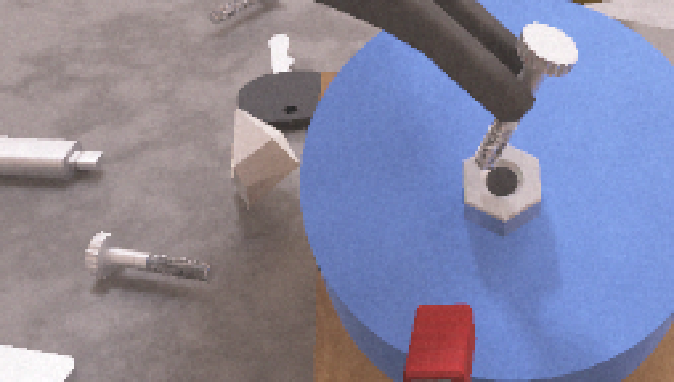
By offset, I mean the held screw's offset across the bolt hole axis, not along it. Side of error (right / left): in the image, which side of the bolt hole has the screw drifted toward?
Left
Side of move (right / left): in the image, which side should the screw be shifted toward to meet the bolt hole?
Right
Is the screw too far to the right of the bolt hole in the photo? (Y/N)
N
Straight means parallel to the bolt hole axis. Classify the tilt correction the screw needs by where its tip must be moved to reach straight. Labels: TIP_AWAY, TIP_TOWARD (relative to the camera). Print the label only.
TIP_AWAY
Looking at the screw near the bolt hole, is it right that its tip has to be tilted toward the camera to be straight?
No
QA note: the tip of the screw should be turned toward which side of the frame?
Right
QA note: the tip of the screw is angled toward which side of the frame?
Left
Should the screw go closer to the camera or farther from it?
Closer
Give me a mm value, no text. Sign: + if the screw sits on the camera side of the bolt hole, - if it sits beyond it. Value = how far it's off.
-1.5
